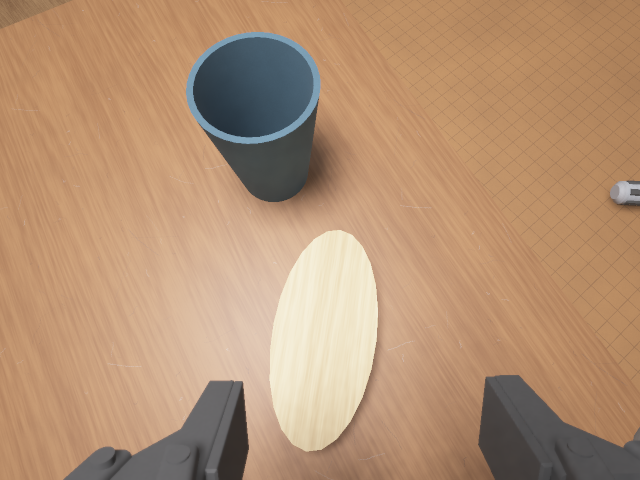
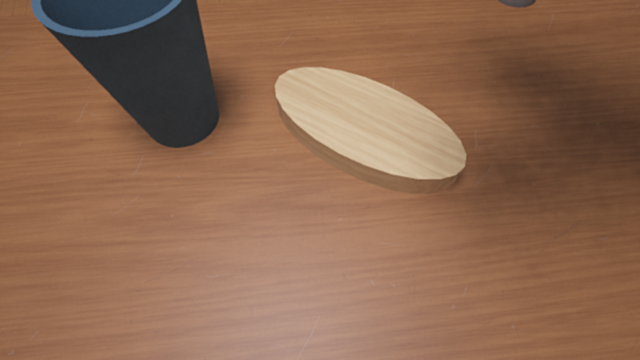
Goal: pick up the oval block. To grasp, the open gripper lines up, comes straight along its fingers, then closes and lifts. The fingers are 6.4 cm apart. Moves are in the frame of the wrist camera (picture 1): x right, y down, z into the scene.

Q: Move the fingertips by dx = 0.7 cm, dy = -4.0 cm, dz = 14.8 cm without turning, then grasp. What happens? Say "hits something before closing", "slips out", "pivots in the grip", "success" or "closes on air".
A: hits something before closing
